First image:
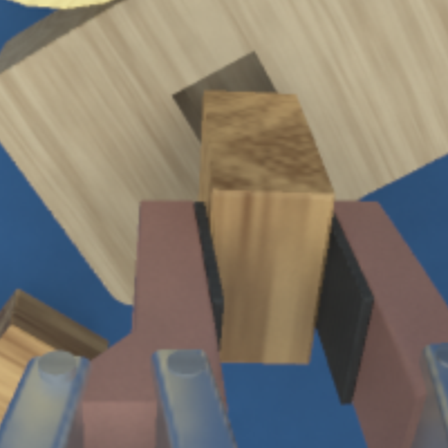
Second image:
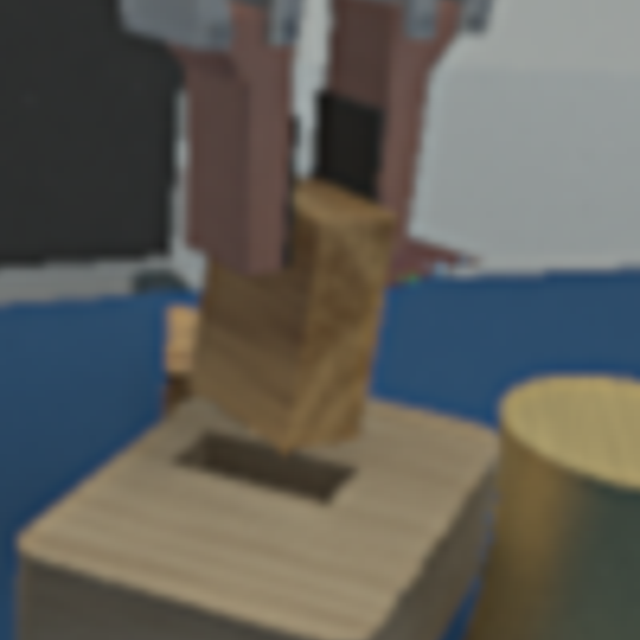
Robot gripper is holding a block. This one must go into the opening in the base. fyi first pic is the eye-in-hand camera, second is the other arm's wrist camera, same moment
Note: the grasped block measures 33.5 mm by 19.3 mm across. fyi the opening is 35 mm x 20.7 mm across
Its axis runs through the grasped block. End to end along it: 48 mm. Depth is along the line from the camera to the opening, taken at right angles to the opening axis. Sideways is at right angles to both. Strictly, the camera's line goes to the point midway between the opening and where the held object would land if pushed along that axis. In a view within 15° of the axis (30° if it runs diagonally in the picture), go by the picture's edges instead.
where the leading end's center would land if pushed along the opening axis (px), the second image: [266, 459]

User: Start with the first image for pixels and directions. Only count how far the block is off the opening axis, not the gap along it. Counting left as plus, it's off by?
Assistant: 2.9 mm

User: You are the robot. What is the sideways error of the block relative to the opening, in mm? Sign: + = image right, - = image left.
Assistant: -2.9 mm
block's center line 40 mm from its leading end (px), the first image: [261, 261]
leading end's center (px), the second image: [271, 415]
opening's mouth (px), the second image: [264, 466]
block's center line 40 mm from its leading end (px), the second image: [299, 229]
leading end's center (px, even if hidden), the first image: [244, 164]
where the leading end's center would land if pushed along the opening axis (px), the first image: [239, 145]
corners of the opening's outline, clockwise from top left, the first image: [171, 95], [254, 50], [321, 176], [243, 215]
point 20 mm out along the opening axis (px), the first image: [262, 175]

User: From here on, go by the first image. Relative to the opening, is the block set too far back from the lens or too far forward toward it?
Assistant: Too far back from the lens, 1.4 mm.
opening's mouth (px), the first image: [249, 136]
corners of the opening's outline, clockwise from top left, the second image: [167, 463], [207, 429], [360, 468], [327, 505]
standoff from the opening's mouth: 10.0 mm

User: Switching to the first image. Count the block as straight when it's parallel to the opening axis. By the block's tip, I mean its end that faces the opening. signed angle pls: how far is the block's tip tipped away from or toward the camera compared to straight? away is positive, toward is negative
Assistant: +2°

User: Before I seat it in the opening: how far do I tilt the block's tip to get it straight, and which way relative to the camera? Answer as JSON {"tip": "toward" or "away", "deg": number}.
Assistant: {"tip": "toward", "deg": 2}

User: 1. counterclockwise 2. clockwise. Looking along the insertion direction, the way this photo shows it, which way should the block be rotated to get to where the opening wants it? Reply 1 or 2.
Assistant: 1

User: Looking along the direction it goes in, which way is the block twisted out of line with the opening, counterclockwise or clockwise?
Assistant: It's twisted 31° clockwise out of line.
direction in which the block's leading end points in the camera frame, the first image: [0.07, -0.50, 0.86]

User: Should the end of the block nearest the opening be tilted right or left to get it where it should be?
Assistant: left

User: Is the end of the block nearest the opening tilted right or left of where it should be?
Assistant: right
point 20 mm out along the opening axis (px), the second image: [274, 376]

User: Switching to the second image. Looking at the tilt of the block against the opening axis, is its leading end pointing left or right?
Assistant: left

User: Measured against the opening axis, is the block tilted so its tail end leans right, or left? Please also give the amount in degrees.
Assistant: right, 3°
